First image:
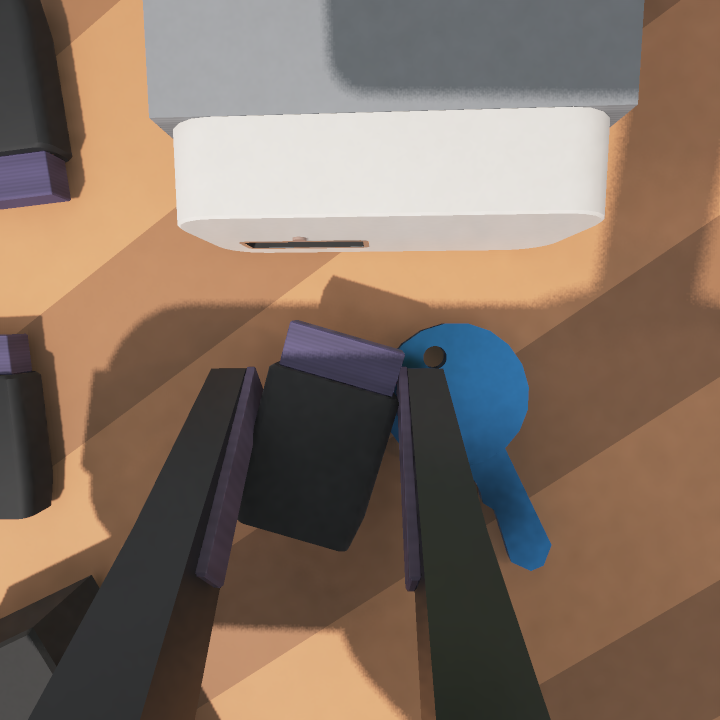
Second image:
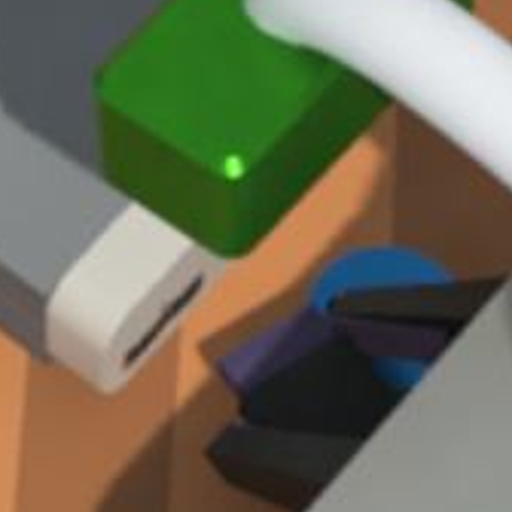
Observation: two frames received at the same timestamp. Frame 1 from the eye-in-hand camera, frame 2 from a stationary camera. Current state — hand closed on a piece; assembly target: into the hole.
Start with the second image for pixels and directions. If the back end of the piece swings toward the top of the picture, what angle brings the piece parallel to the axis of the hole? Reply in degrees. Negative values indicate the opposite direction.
16

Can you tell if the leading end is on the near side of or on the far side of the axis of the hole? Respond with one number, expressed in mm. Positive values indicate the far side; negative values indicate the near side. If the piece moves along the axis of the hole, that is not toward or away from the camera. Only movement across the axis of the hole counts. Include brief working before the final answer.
The second image: leading end at (264, 335), hole at (163, 321)
The first image: leading end at (348, 335), hole at (305, 244)
Let g be the gap along the axis, d the offset away from the second image's camera, and s the offset downward in the second image
s ≈ -7.5 mm
In the second image it looks 13.9 mm out along the axis: 0.96 g + 0.26 d = 13.9
In the first image it looks 6.4 mm across the axis (right is positive): 0.53 d - 0.85 s = 6.4
Solving: g = 14.5 mm, d = 0.0 mm
Answer: 0.0

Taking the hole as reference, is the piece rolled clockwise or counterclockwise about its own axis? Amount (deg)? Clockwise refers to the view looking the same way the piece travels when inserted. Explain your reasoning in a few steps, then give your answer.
Across its leading end, its midline runs from (216, 364) to (311, 306)
Matched to the hole, that would run from (216, 365) to (311, 306)
So it's rolled about 1° clockwise
Answer: clockwise, 1°

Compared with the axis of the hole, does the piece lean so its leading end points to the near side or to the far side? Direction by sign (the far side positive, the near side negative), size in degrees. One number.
5
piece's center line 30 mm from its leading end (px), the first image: (299, 509)
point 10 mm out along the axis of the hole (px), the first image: (306, 308)
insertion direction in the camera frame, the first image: [0.00, -0.99, -0.10]
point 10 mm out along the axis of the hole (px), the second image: (213, 358)
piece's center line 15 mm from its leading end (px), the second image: (320, 410)
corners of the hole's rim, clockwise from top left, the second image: (200, 273), (199, 287), (125, 369), (126, 355)
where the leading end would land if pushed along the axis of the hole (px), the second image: (191, 282)
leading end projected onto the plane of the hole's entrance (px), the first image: (348, 240)

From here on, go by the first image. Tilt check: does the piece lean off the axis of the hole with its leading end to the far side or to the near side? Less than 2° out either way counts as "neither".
near side

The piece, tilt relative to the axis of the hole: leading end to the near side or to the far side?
near side

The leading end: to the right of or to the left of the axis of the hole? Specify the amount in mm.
right, 6.6 mm

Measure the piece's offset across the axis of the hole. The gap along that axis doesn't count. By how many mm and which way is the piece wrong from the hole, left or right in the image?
6.6 mm right
